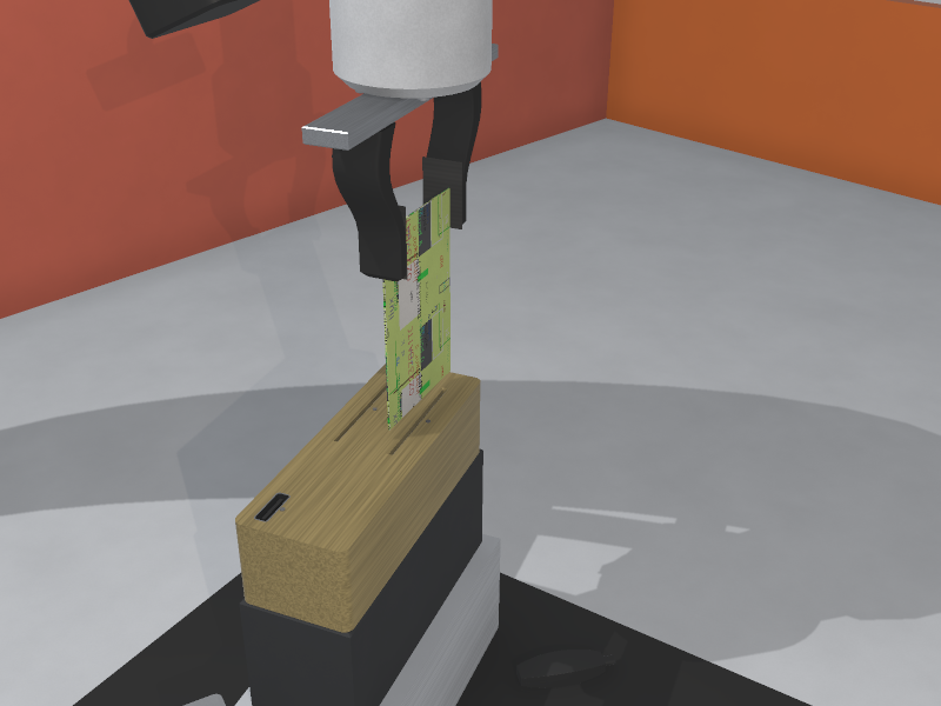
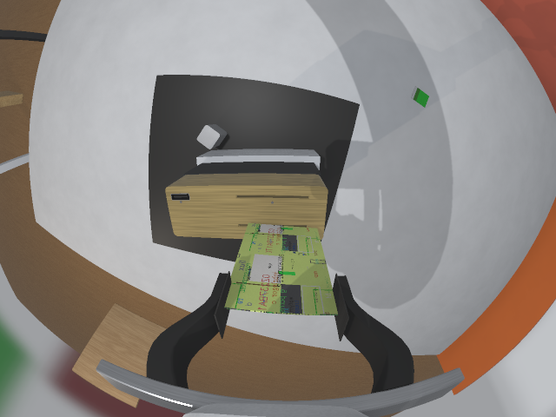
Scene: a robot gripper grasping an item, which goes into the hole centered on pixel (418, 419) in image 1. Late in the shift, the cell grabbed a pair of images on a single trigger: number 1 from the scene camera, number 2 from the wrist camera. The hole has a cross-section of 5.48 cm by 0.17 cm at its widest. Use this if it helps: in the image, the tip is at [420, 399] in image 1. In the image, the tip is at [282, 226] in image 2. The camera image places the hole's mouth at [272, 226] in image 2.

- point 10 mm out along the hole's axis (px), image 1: [418, 399]
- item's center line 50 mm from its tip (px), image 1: [418, 293]
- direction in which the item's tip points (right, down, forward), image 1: [-0.01, 0.88, 0.48]
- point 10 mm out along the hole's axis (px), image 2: [271, 232]
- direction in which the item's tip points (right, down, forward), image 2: [0.02, -0.42, 0.91]
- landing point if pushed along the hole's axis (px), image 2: [283, 223]
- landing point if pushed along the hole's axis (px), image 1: [420, 408]
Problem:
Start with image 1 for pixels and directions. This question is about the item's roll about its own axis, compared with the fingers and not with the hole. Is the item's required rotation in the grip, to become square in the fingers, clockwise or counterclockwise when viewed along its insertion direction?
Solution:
Counterclockwise
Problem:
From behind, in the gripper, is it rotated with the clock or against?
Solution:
with
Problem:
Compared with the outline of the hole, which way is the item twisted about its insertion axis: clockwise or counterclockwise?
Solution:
It's twisted clockwise.
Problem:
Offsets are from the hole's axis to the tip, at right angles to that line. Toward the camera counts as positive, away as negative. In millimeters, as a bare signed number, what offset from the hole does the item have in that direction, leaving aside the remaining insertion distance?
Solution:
-8.7
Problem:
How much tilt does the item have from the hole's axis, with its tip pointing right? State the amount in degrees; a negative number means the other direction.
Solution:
0
